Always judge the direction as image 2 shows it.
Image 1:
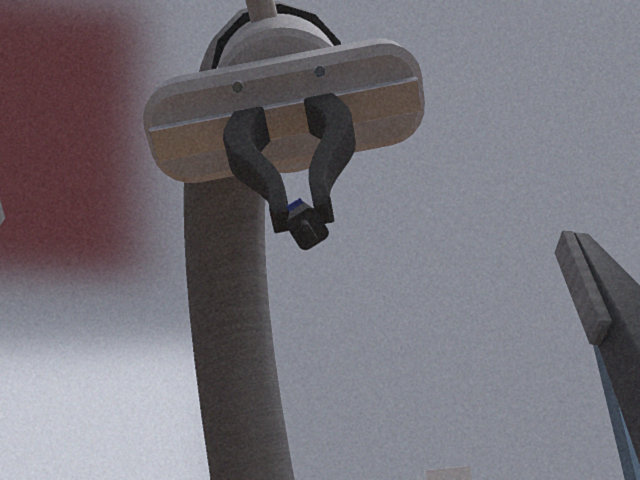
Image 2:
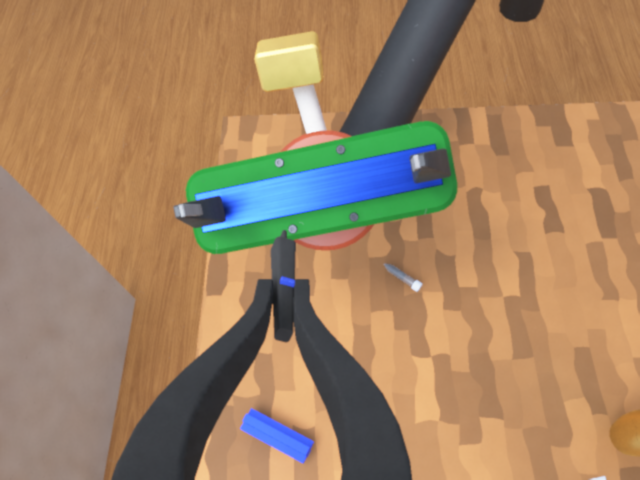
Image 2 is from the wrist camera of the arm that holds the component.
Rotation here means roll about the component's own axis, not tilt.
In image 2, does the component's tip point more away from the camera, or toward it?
away

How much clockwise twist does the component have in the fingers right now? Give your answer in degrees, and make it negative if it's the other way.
21
